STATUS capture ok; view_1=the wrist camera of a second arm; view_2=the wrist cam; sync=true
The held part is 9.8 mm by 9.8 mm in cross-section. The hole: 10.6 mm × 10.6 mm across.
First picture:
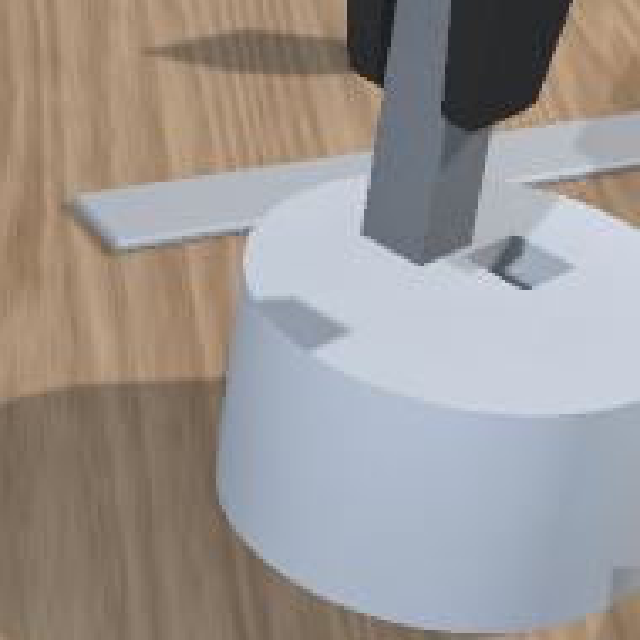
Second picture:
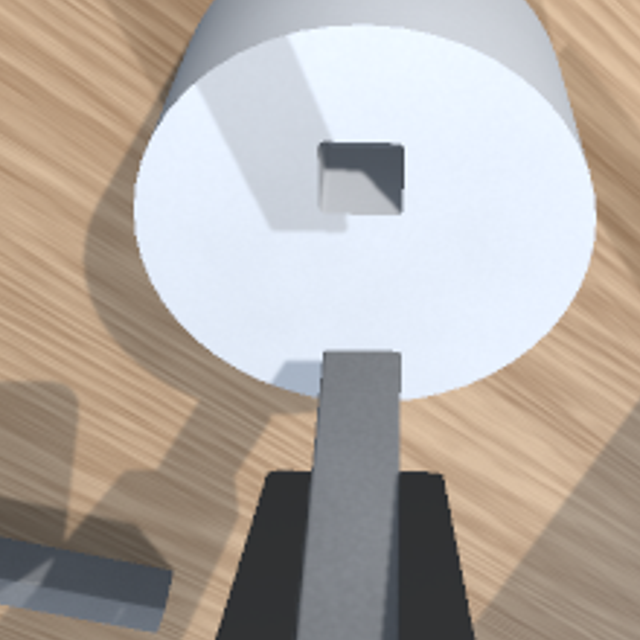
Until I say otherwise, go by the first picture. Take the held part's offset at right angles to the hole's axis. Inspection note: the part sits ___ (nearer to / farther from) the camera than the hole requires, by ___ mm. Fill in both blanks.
Nearer to, 19 mm

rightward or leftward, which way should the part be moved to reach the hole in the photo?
rightward
